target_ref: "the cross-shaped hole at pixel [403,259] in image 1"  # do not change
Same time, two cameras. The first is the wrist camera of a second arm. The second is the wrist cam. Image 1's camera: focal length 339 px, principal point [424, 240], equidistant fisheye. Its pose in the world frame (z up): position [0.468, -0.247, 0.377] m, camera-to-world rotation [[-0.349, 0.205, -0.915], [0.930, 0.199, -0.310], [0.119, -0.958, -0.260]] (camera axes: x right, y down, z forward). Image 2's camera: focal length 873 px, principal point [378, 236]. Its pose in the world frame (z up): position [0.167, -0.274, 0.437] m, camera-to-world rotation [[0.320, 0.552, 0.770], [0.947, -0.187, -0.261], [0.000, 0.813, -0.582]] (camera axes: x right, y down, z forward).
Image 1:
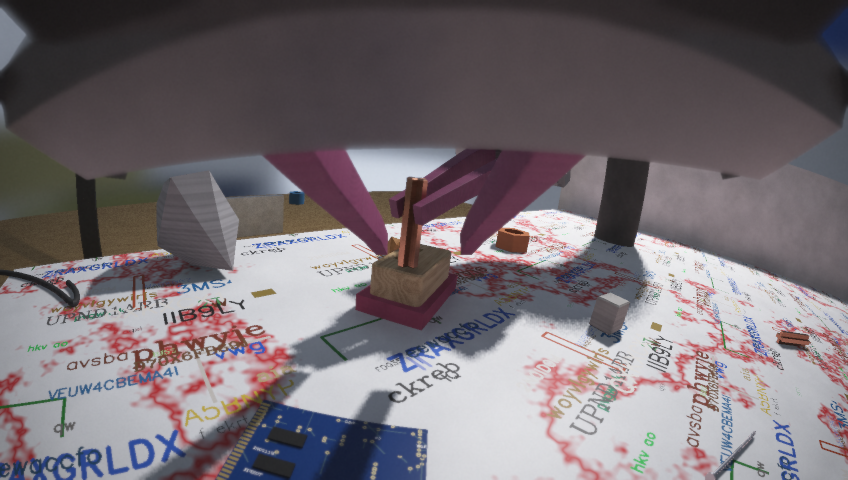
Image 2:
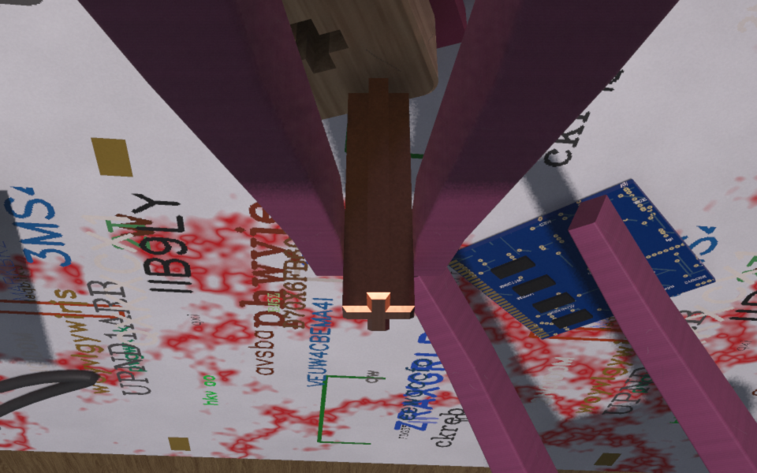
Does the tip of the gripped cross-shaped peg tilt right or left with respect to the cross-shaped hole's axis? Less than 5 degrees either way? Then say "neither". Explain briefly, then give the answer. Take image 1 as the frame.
Tip at [407, 265]
50 mm back along its center line: [416, 181]
If it were straight, that would be at [416, 181]
The difference has a component of 0.0 px left
At about 1.78 px/mm, that's 0.0 / 1.78 = 0.0 mm
Its back end leans asin(0.0 / 50) = 0° that way
Answer: neither
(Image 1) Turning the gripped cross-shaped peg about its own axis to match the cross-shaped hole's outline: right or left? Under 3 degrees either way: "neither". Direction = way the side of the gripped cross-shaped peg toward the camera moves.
right
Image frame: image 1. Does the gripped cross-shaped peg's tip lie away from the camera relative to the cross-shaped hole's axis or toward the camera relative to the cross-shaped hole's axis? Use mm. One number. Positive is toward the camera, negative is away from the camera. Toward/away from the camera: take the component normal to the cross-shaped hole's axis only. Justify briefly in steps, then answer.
Image 1: tip at [407, 265], cross-shaped hole at [403, 259]
Image 2: tip at [378, 97], cross-shaped hole at [312, 47]
Let g be the gap along the axis, d the offset away from image 1's camera, and s the offset to the right in image 1
s ≈ 2.6 mm
In image 1 it looks -3.3 mm out along the axis: 0.95 g + 0.32 d = -3.3
In image 2 it looks 8.9 mm out along the axis: 0.67 g - 0.51 d - 0.54 s = 8.9
Solving: g = 2.3 mm, d = -17.2 mm
Answer: 17.2
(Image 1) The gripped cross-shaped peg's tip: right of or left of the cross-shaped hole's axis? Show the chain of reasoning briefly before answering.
Tip at [407, 265], cross-shaped hole at [403, 259]
Gap along the axis ≈ 2.3 mm
Pushed straight in, it lands at [406, 269]
Its miss has a component of 4.2 px right
Scale that way ≈ 1.61 px/mm
Offset = 4.2 / 1.61 = 2.6 mm
Answer: right
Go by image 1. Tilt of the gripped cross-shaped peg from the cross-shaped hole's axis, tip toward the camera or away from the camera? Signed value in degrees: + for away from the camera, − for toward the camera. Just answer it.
0
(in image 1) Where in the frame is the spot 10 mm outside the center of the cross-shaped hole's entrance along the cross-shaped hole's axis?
[405, 244]
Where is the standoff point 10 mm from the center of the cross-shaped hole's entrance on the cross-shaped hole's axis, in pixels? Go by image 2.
[310, 83]
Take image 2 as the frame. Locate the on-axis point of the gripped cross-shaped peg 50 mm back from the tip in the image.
[378, 305]
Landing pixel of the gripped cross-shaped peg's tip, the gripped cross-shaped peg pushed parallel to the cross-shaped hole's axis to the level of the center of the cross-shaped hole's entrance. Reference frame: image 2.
[378, 88]
